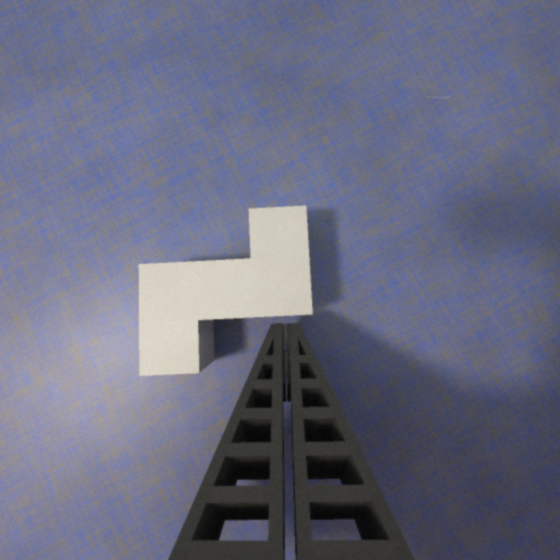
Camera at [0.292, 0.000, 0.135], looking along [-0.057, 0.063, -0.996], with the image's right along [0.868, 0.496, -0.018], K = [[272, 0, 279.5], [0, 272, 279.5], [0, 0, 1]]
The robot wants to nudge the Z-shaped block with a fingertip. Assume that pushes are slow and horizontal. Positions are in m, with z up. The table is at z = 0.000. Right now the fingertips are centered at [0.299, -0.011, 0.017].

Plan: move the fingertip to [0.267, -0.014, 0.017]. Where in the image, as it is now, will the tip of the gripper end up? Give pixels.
[217, 302]

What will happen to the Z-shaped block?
It slides along with almost no turn.
